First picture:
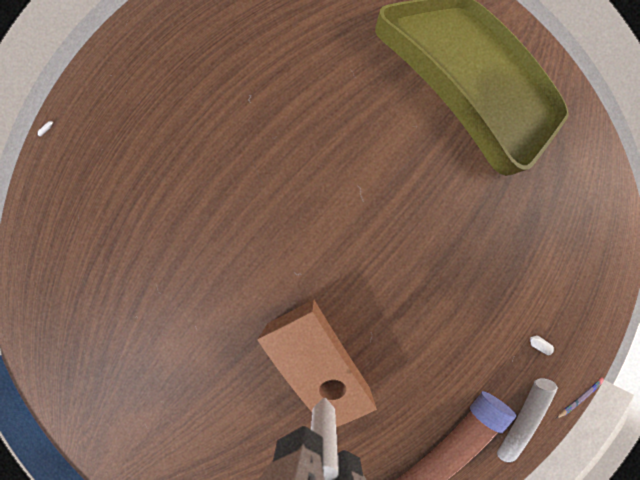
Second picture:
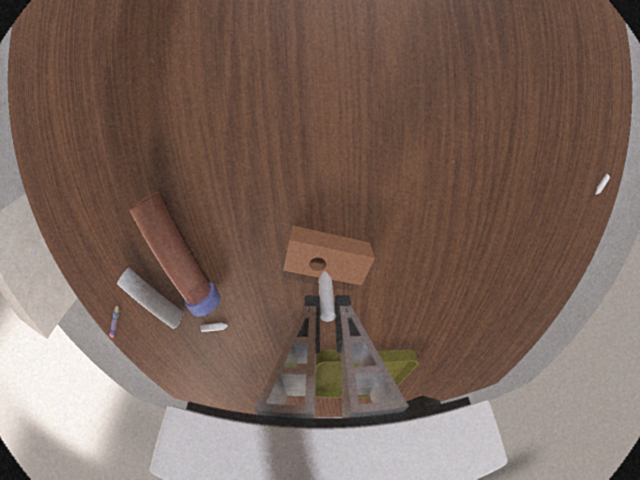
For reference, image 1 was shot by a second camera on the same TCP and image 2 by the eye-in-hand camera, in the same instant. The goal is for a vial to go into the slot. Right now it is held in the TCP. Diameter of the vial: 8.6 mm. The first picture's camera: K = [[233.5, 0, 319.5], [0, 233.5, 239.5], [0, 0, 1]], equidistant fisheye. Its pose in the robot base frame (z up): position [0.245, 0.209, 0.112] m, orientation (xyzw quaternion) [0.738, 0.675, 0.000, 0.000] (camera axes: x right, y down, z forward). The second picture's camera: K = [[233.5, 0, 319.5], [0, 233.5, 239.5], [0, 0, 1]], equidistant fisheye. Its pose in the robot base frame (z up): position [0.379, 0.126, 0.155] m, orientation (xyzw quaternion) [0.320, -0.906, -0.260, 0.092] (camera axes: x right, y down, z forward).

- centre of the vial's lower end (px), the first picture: (324, 399)
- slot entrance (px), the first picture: (332, 390)
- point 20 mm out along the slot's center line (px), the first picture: (335, 418)
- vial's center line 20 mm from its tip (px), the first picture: (323, 431)
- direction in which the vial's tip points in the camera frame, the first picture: [0.02, 0.02, 1.00]
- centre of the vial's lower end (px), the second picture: (324, 272)
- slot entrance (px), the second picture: (317, 264)
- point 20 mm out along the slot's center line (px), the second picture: (317, 283)
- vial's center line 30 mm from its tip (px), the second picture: (327, 304)
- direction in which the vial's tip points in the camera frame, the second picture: [-0.03, -0.53, 0.85]
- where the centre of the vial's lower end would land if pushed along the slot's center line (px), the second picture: (324, 263)
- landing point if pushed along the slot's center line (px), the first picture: (323, 386)
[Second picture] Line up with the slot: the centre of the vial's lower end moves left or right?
left
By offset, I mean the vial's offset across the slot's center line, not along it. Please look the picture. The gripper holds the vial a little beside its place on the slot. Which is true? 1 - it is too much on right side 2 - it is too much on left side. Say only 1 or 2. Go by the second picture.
1
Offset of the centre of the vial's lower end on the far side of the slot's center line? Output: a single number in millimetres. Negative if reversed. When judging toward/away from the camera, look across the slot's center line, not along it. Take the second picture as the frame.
-1
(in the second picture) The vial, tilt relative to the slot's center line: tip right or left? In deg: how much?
left, 2 degrees
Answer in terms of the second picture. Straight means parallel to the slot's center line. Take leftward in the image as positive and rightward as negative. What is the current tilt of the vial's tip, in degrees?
2°
